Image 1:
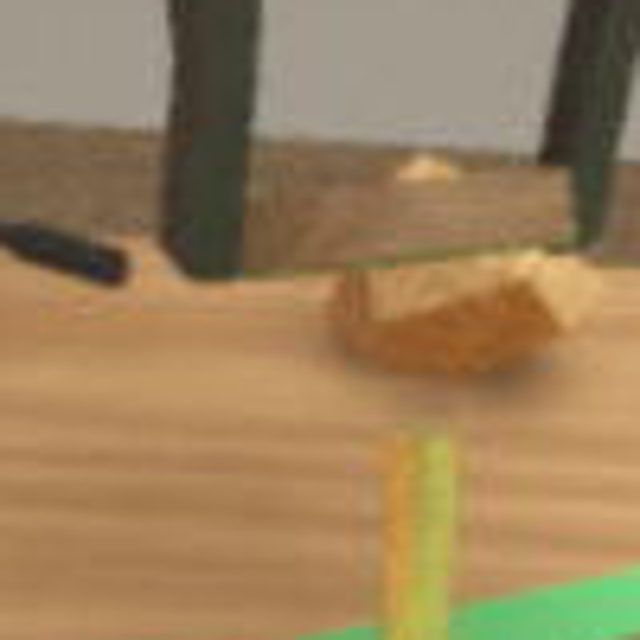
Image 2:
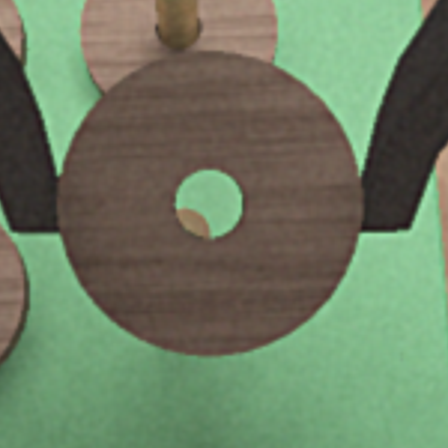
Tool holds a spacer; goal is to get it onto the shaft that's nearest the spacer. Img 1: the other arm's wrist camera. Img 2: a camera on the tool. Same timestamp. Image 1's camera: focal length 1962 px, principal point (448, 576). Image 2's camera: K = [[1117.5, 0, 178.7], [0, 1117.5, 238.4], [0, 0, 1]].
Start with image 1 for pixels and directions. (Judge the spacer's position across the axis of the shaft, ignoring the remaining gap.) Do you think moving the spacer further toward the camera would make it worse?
Yes

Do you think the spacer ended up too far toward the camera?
Yes

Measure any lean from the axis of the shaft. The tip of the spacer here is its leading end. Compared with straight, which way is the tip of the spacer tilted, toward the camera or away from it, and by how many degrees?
Toward the camera, 12°

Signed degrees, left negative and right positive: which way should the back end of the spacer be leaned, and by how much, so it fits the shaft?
+8°

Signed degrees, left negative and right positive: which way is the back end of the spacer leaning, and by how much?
-8°

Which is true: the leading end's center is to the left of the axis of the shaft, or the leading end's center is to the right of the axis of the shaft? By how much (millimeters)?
left, 2.6 mm

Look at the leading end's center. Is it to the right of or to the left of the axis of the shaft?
left
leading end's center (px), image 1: (397, 263)
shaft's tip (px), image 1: (421, 428)
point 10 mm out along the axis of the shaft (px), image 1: (425, 321)
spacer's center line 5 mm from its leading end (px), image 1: (390, 206)
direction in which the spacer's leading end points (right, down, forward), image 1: [0.11, 0.98, 0.14]
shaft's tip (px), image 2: (183, 234)
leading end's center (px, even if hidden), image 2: (209, 203)
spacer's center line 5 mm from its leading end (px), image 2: (209, 204)
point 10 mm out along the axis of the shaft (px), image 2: (181, 215)
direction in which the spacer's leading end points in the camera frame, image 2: [0.01, -0.05, 1.00]
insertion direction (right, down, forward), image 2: [0.03, 0.21, 0.98]
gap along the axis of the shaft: 15.5 mm
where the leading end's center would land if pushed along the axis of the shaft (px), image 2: (209, 233)
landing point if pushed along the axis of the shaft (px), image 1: (392, 432)
